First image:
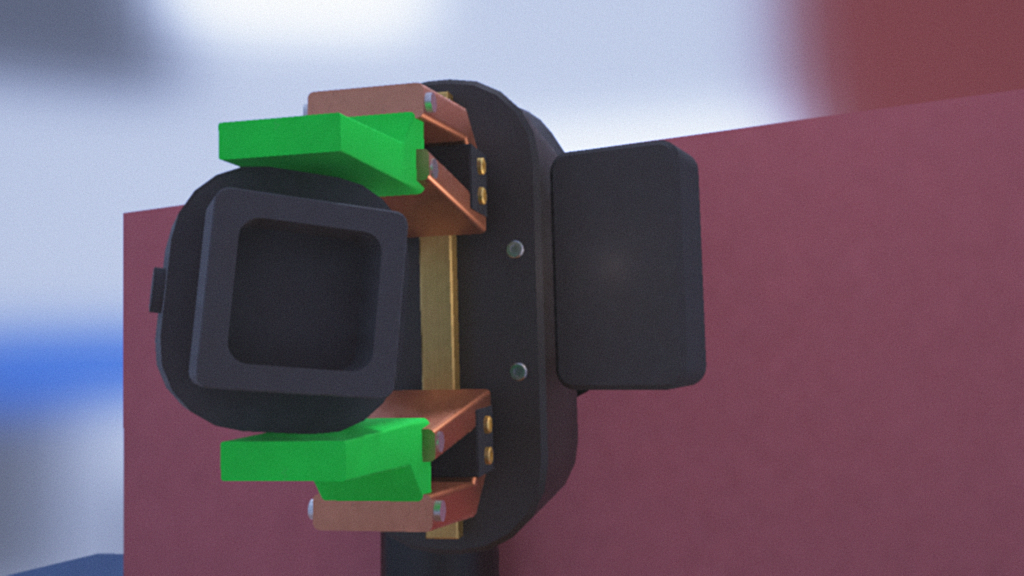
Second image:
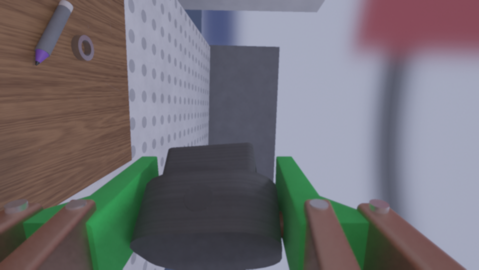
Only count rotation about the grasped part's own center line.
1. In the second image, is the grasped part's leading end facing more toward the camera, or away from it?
away
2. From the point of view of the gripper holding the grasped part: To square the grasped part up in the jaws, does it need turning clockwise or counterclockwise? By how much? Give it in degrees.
6° clockwise
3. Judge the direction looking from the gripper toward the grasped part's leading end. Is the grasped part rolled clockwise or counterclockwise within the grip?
counterclockwise
